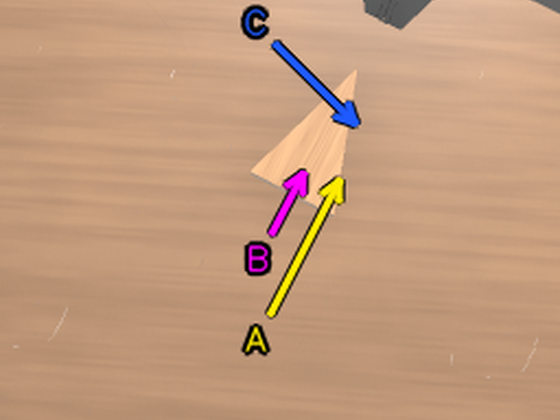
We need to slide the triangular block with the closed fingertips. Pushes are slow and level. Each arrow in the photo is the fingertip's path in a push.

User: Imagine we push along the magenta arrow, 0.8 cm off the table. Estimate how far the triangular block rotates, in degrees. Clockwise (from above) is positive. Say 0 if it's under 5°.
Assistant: 0
